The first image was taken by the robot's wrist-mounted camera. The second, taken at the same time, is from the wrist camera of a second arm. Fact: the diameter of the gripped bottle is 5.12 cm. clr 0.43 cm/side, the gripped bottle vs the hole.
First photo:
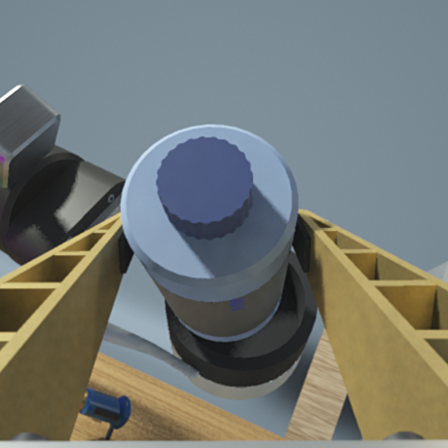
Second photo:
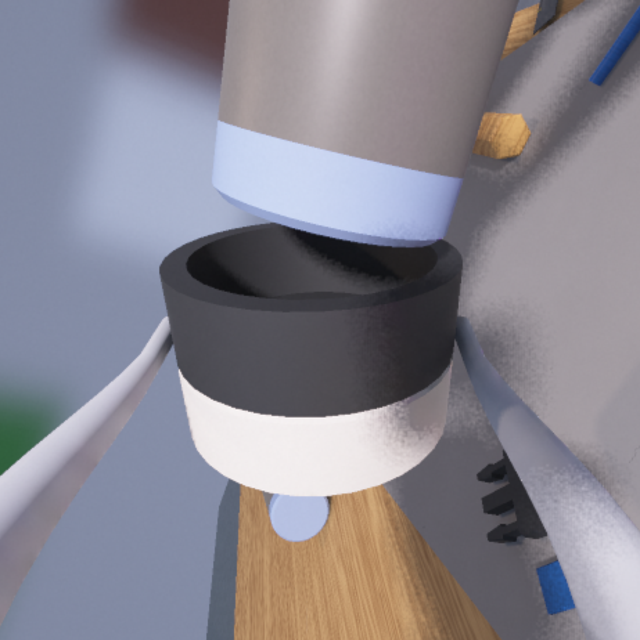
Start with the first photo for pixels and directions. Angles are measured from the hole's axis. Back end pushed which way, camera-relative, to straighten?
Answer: Away from the camera.

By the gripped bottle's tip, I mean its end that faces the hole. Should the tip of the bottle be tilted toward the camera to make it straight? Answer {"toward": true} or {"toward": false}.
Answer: {"toward": true}

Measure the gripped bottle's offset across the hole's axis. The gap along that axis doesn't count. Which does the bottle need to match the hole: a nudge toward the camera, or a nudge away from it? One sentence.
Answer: It needs a nudge away from the camera.

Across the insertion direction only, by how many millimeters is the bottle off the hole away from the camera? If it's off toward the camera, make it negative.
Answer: -1 mm

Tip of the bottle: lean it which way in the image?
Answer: Left

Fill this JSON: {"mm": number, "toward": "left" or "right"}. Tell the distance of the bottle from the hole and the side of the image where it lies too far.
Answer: {"mm": 8, "toward": "left"}

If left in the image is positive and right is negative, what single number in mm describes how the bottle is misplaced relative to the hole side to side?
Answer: +8 mm

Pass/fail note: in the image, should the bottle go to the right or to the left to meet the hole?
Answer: To the right
